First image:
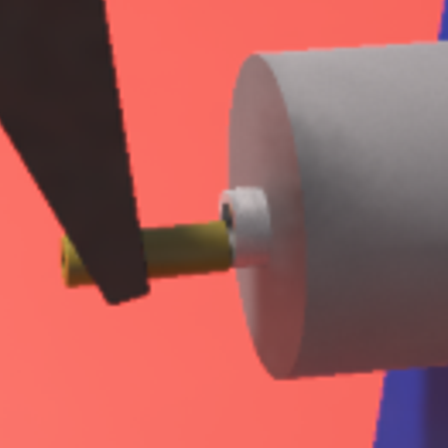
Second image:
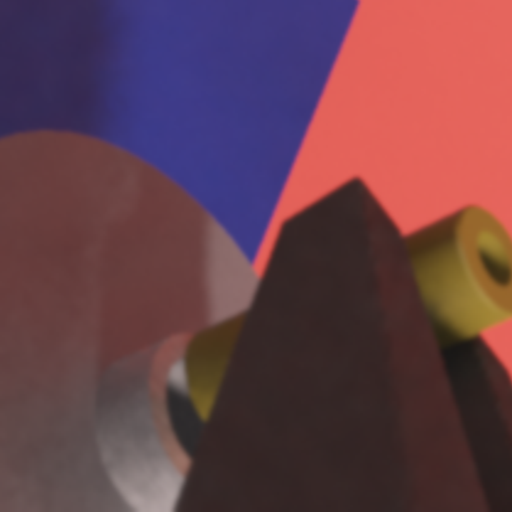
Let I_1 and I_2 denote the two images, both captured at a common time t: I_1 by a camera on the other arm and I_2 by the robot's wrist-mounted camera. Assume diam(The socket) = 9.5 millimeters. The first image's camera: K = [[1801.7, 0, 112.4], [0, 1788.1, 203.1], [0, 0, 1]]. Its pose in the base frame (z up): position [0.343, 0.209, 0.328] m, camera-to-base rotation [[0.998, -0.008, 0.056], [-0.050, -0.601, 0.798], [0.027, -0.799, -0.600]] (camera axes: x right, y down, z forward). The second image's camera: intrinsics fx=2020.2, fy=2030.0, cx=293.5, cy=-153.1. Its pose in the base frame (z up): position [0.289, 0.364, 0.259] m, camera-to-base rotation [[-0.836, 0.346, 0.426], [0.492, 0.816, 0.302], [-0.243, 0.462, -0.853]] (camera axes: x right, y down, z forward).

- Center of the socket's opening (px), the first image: (227,229)
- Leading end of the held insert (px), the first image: (224,246)
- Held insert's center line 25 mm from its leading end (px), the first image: (78,260)
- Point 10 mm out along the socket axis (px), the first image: (168,234)
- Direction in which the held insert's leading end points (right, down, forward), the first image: [0.98, -0.10, 0.16]
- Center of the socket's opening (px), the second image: (205,415)
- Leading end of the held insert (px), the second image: (220,383)
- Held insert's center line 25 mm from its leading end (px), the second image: (467,271)
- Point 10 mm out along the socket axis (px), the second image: (302,375)
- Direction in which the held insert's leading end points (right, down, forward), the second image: [-0.76, 0.46, 0.46]
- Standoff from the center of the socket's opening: 0 mm
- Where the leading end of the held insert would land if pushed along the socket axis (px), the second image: (218,384)
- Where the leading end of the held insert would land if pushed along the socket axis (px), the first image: (225,246)
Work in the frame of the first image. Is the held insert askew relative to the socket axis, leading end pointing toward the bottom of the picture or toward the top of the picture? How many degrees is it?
Up, 1°
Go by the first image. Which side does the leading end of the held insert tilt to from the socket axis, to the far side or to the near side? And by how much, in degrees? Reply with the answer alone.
Far side, 1°
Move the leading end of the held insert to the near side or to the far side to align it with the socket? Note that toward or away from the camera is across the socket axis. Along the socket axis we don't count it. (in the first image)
Near side
